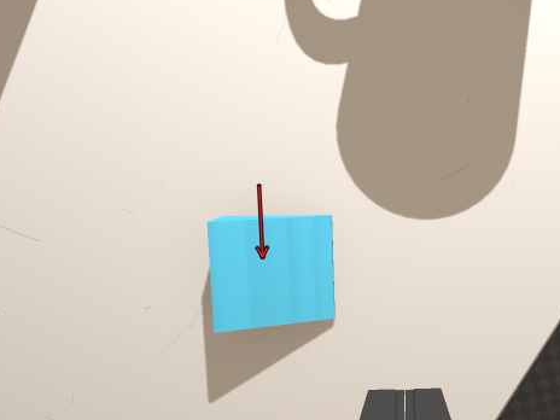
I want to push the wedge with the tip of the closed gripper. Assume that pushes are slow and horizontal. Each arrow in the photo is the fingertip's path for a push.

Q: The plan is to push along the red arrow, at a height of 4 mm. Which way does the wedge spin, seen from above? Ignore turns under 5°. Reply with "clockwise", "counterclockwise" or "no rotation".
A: no rotation
